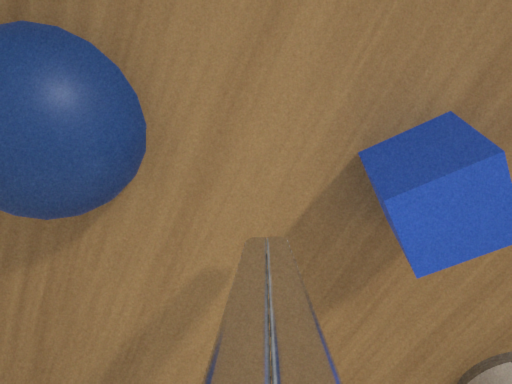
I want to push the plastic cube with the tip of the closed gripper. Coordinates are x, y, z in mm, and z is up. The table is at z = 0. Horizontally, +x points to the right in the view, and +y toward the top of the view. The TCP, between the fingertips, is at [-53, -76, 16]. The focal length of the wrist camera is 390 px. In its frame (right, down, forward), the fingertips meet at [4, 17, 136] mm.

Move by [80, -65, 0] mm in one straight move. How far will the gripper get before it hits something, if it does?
All the way
